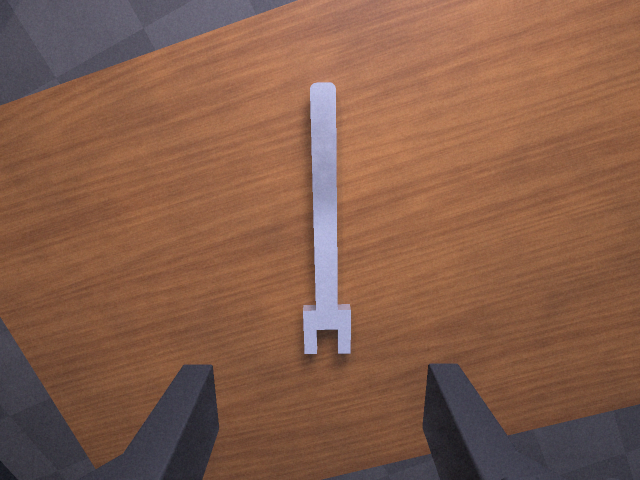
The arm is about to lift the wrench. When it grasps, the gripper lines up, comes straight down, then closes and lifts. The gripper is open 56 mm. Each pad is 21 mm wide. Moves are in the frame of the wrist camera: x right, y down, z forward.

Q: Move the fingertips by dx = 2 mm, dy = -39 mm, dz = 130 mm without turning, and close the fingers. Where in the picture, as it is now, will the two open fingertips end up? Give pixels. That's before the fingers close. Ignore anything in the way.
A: [278, 245] and [369, 244]

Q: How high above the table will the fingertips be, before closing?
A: 5 mm

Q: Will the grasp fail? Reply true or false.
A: false
